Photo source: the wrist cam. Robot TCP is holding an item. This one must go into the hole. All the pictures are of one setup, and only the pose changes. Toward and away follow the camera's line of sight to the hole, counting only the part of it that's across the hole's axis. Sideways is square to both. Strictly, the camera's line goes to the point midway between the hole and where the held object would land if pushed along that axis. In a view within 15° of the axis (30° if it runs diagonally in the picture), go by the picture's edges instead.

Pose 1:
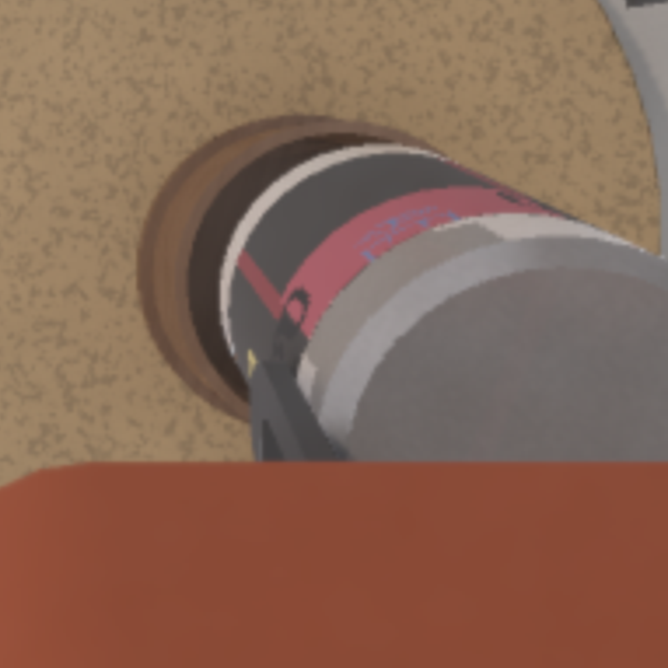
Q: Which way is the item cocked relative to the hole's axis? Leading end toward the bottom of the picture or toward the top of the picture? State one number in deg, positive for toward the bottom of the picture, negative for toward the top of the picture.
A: -8.9
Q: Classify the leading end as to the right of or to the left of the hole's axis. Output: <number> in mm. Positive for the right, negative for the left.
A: -2
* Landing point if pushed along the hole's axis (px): (324,278)

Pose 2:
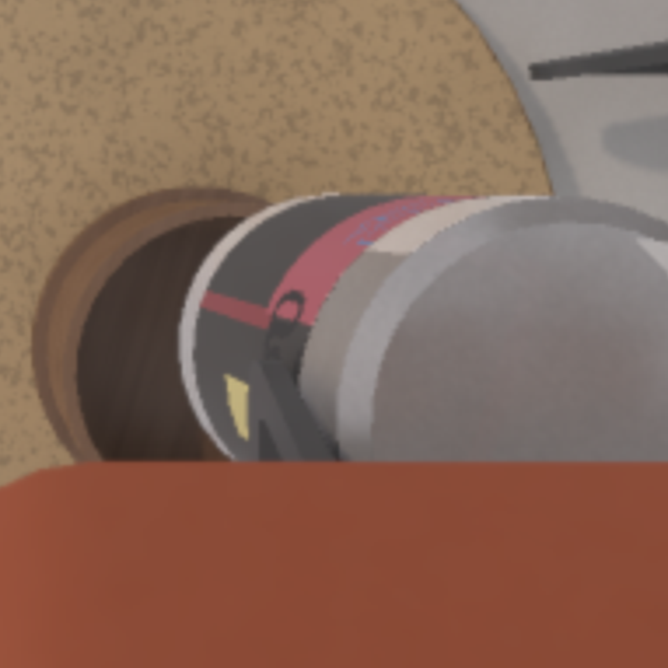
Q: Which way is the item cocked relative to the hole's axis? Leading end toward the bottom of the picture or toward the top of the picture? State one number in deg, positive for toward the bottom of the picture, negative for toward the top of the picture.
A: 0.4
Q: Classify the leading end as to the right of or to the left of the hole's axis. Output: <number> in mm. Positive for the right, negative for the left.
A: 8
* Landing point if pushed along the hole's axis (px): (297,332)

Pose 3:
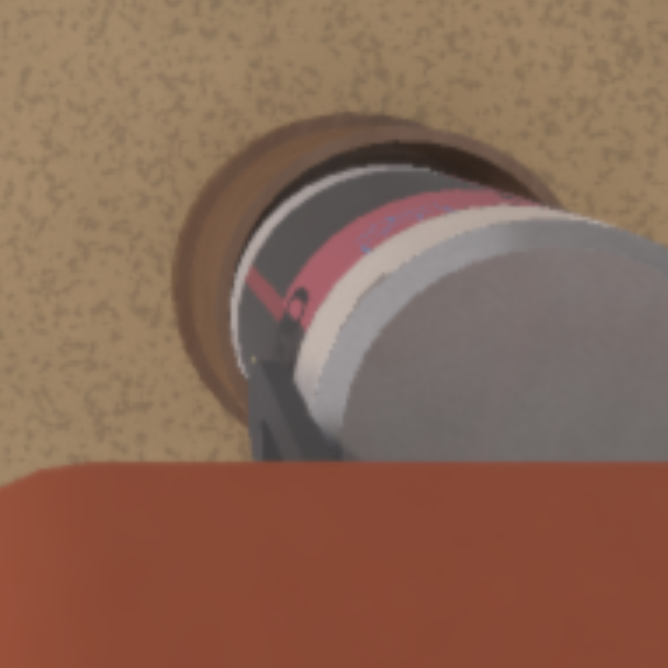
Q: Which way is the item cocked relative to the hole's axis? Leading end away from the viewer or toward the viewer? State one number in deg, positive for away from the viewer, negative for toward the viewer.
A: 0.8
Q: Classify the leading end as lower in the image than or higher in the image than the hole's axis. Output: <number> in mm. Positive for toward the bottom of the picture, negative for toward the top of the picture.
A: 1
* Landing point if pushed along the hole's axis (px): (378,311)

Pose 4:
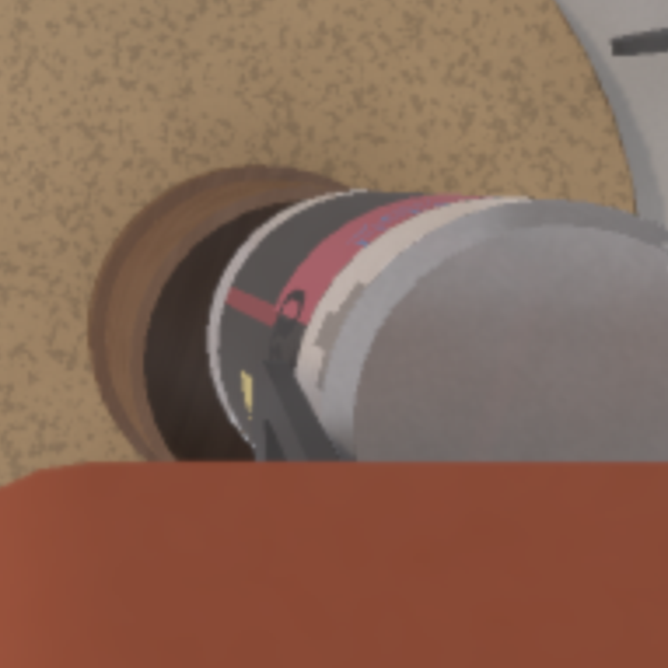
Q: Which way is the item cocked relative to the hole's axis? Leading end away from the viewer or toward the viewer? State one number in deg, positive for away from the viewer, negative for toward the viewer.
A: 2.6
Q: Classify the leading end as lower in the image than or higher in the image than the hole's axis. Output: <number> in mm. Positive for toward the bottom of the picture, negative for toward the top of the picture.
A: -5
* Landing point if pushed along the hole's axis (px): (341,331)

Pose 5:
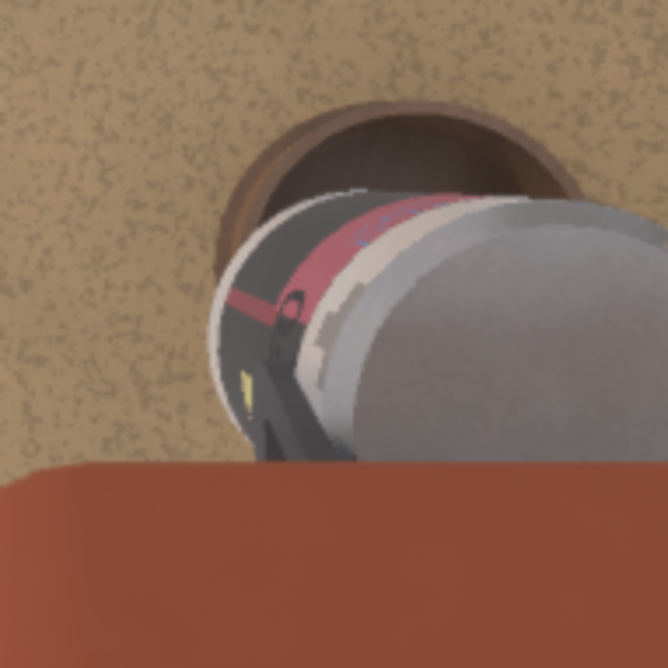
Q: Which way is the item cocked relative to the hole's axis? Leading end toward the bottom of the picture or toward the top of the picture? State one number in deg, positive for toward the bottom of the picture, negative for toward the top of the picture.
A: -2.3
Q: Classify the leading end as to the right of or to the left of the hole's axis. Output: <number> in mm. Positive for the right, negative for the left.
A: -9
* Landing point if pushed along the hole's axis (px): (342,331)
